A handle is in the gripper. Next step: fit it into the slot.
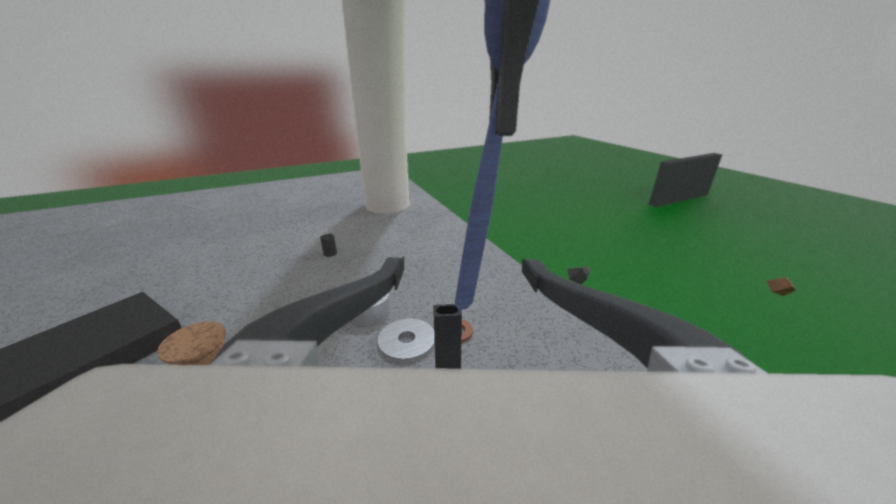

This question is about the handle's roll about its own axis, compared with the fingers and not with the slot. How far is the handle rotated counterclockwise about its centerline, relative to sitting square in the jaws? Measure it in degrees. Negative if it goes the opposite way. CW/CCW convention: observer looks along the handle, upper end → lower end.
25
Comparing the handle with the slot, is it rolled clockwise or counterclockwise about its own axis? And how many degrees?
25° counterclockwise
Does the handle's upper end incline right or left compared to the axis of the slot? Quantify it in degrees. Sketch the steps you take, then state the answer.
Lower end at (462, 307)
50 mm back along its center line: (477, 228)
If it were straight, that would be at (464, 225)
The difference has a component of 12.8 px right
At about 2.06 px/mm, that's 12.8 / 2.06 = 6.2 mm
Its upper end leans asin(6.2 / 50) = 7° that way, so its lower end points left
Final answer: 7° right
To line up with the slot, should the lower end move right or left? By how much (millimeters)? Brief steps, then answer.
Lower end at (462, 307), slot at (447, 309)
Gap along the axis ≈ 7.8 mm
Pushed straight in, it lands at (462, 318)
Its miss has a component of 15.6 px right
Scale that way ≈ 1.72 px/mm
Offset = 15.6 / 1.72 = 9.1 mm
Final answer: 9.1 mm left
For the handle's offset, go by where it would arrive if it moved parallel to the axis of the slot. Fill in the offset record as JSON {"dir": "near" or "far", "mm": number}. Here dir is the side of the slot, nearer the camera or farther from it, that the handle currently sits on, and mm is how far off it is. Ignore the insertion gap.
{"dir": "near", "mm": 7.5}
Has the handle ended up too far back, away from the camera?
No
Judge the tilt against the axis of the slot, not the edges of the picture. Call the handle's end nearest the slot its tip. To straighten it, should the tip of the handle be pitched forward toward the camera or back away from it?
The tip should be pitched forward toward the camera.
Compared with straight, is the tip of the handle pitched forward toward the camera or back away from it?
The tip is pitched back away from the camera.
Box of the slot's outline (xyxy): [435, 305, 458, 314]
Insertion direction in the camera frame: [0.01, 0.88, 0.48]
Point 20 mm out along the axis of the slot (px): (446, 281)
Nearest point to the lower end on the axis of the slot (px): (447, 299)
